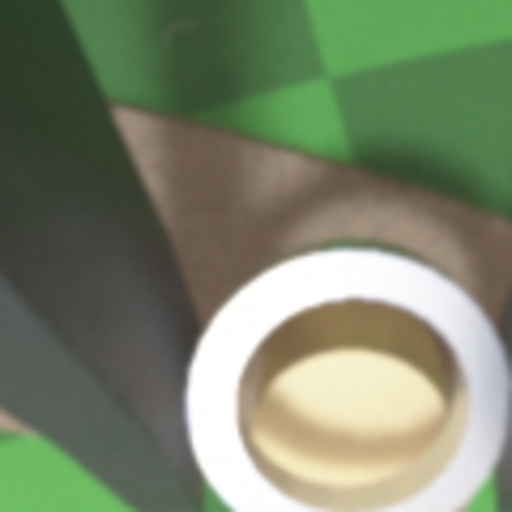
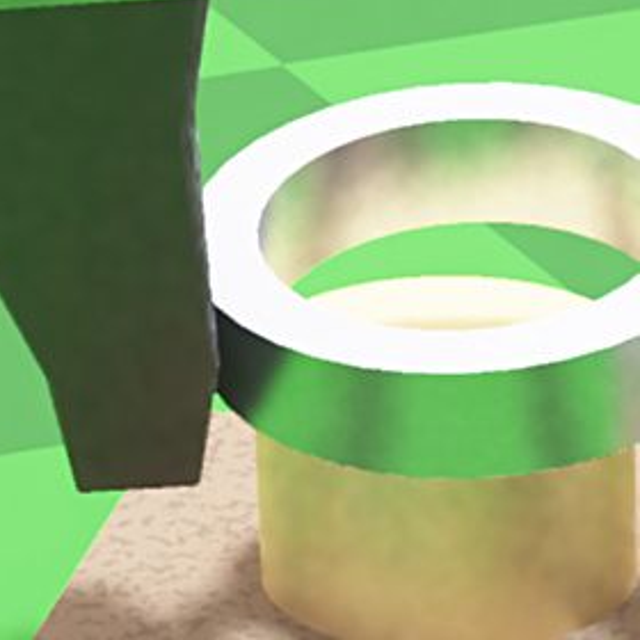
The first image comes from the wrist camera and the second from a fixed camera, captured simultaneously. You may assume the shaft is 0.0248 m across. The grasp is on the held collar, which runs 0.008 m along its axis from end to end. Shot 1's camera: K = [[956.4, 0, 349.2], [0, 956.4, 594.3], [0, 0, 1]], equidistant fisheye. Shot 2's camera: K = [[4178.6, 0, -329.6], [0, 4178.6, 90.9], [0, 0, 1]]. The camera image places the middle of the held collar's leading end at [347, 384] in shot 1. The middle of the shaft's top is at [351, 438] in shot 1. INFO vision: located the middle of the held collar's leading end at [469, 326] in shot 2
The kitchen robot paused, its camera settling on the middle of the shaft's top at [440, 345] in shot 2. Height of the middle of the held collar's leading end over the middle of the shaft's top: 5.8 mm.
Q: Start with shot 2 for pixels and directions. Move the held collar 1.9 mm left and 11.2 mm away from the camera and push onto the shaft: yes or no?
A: No. Swing the held collar's back end 11° away from the camera, pivoting on its leading end. Then make that move, and slide it straight on.
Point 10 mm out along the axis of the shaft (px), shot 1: [351, 486]
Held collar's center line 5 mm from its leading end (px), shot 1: [350, 400]
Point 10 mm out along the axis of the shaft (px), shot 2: [436, 202]
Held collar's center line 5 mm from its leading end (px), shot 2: [465, 259]
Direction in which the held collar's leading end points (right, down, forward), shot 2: [0.15, 0.87, 0.47]
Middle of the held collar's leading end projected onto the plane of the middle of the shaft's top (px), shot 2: [472, 411]
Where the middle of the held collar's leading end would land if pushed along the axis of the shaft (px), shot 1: [347, 359]

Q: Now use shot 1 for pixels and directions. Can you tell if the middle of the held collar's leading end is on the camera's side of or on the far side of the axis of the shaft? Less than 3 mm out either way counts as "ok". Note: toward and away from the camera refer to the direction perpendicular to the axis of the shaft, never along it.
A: Camera's side
